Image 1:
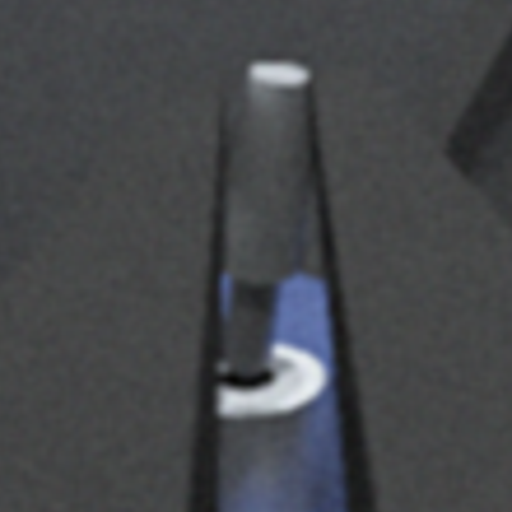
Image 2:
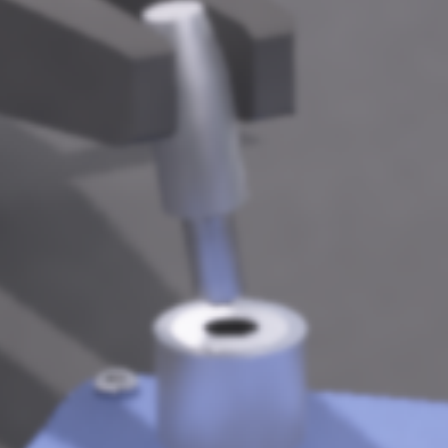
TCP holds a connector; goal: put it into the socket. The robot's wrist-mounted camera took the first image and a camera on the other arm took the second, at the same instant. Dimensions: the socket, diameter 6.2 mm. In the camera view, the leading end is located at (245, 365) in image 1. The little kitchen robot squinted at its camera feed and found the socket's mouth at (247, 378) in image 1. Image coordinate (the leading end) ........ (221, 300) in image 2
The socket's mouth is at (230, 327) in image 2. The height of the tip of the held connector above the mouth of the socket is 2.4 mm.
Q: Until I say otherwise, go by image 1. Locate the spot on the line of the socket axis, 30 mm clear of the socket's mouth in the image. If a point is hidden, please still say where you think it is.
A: (237, 96)
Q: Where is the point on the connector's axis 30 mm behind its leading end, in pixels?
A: (278, 84)
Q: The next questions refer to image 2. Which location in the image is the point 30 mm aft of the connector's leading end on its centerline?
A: (175, 22)
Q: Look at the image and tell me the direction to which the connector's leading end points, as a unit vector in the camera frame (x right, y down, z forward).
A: [0.13, 0.89, 0.44]
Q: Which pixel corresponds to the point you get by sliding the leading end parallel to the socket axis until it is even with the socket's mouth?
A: (221, 321)
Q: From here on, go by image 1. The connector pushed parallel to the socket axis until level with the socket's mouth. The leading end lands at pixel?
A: (246, 387)
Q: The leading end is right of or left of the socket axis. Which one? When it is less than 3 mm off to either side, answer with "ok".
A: ok
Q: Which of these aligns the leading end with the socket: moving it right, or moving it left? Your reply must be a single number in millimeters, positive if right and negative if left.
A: 0
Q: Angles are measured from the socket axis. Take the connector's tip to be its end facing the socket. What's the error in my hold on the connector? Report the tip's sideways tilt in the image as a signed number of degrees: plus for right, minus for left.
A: -8°
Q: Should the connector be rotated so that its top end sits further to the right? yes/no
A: no
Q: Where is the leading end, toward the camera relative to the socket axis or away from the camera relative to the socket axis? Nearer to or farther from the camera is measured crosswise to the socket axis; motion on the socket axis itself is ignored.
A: toward
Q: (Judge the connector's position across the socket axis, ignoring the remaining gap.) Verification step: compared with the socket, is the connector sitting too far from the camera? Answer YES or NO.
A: NO
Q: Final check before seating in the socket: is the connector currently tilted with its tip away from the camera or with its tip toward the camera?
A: It is tilted with its tip 3° away from the camera.
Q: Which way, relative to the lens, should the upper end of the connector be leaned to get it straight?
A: Away from the lens
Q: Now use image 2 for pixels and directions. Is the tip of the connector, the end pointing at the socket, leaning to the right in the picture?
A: Yes
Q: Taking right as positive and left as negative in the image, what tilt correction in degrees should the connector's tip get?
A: -8°
